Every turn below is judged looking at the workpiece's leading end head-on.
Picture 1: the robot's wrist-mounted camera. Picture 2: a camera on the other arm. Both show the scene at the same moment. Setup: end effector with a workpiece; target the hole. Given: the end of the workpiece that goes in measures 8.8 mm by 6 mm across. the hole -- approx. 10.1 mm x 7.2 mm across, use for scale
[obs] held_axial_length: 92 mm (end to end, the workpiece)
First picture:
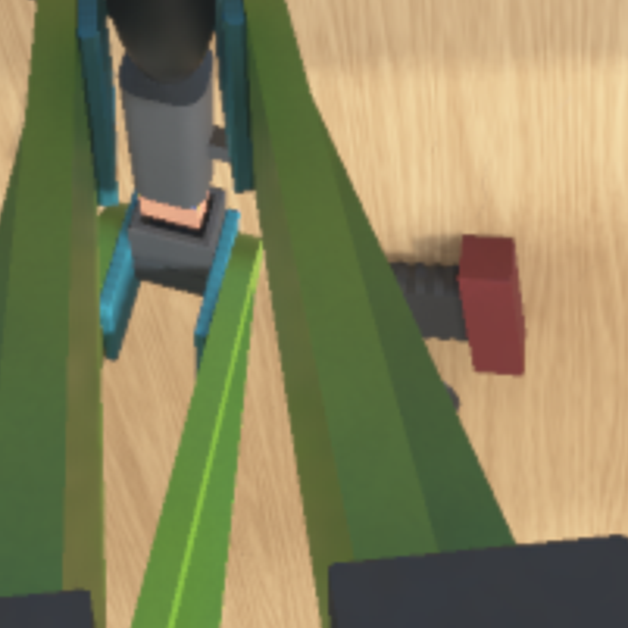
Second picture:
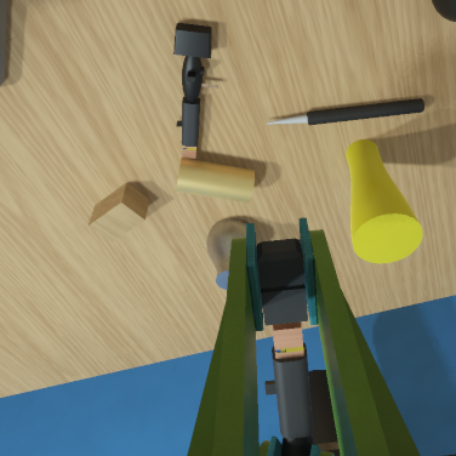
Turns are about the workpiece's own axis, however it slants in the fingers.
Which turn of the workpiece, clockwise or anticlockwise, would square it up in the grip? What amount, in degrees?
Clockwise, 20 deg
